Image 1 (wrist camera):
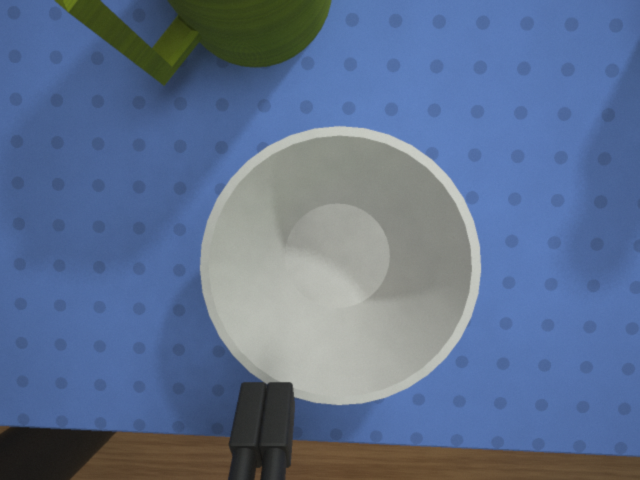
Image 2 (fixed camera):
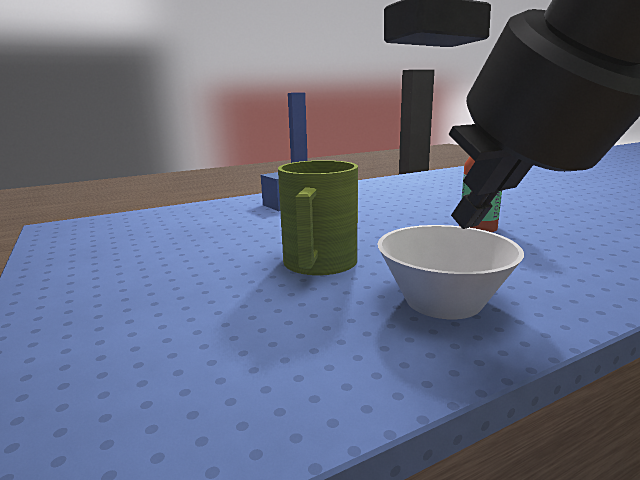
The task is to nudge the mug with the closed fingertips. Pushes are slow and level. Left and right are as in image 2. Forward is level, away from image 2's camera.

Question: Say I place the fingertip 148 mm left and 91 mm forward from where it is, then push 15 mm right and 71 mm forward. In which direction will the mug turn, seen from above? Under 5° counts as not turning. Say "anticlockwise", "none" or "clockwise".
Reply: clockwise
